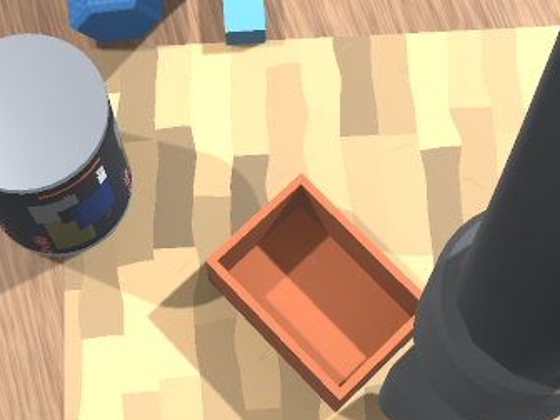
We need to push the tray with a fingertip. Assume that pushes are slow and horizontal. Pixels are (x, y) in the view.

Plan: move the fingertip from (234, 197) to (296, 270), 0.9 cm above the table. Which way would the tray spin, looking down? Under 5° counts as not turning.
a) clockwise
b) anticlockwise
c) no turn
c
